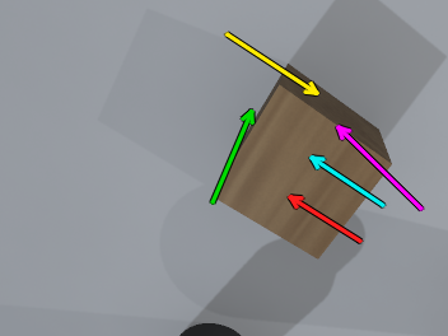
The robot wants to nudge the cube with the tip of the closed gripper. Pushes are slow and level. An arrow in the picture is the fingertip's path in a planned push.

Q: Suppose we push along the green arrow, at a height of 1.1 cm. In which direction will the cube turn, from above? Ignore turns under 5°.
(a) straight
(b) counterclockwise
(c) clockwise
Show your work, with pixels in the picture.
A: The push goes from [212, 202] to [251, 111].
In the picture, it goes mostly up.
The center of mass is at [302, 159]. Projected to the push's height, it's at [303, 150].
The push's line passes left of the center of mass.
Pushing up, left of the center of mass, turns it clockwise.
Answer: c
